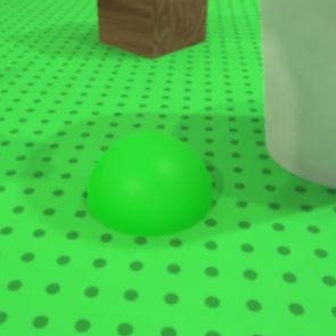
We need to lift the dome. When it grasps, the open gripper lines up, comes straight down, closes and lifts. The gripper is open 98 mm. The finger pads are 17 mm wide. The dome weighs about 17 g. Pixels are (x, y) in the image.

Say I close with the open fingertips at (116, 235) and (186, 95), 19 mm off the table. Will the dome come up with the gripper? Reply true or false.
false
